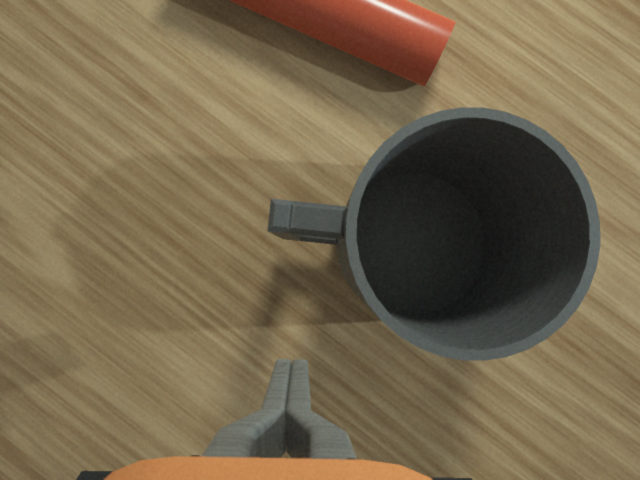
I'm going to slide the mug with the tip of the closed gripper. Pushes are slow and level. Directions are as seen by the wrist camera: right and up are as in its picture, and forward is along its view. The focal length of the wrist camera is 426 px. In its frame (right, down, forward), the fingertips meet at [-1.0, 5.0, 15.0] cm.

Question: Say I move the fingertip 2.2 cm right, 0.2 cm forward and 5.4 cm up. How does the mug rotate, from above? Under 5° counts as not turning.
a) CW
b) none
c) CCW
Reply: a

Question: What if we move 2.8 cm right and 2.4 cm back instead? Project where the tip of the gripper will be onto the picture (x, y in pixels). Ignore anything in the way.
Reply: [380, 408]

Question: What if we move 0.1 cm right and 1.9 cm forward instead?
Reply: [298, 364]

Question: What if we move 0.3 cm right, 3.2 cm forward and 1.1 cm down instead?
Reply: [304, 382]

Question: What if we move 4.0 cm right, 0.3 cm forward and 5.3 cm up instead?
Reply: [403, 231]

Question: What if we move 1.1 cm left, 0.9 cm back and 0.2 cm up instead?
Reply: [255, 384]

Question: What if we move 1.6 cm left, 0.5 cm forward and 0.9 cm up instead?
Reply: [247, 350]

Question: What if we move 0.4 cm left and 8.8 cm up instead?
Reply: [281, 131]

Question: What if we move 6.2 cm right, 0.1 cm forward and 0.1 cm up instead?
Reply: [466, 378]
